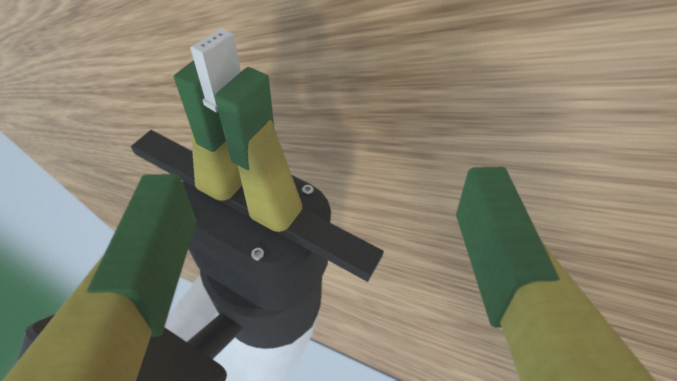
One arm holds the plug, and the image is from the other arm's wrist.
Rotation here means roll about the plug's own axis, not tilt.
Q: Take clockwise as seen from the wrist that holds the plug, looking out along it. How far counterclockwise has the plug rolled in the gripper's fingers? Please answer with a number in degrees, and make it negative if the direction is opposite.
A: 6
